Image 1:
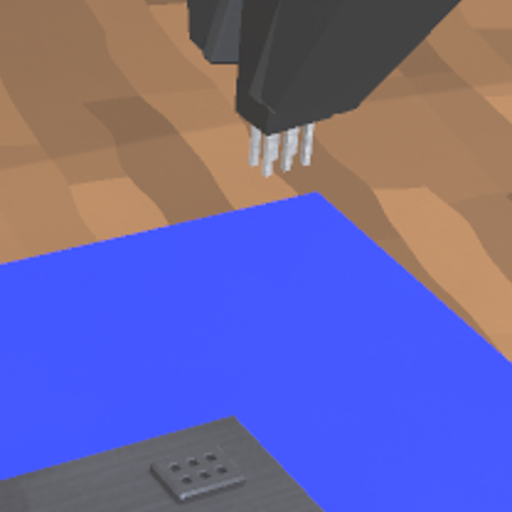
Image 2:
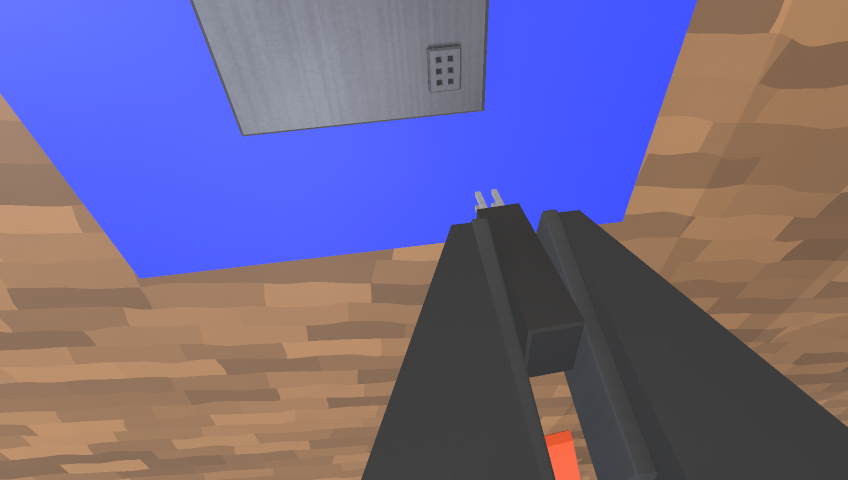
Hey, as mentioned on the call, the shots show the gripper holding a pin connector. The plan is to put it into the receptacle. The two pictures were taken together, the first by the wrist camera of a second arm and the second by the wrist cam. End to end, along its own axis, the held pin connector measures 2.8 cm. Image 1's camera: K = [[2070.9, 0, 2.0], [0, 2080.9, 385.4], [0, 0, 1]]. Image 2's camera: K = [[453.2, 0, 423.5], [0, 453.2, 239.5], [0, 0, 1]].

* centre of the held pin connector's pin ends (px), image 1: (279, 163)
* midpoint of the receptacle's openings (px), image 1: (198, 468)
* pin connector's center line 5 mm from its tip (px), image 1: (282, 123)
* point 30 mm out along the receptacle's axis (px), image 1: (237, 262)
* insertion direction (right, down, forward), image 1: [-0.09, 0.79, 0.60]
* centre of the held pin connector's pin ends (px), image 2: (485, 206)
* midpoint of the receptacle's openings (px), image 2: (445, 70)
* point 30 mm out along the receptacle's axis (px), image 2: (470, 145)
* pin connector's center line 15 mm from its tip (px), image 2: (515, 271)
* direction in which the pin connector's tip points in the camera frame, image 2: [-0.16, -0.63, 0.76]
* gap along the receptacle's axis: 42.2 mm
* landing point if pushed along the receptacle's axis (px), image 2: (445, 85)
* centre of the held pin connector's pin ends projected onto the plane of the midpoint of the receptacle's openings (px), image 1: (220, 461)

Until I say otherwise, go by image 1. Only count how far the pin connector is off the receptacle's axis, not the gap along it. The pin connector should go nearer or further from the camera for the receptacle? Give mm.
Nearer, 2.1 mm.

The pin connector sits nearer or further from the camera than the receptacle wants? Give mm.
Further, 2.1 mm.

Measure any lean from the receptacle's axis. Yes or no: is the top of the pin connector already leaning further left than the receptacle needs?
yes

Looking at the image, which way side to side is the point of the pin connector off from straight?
Right
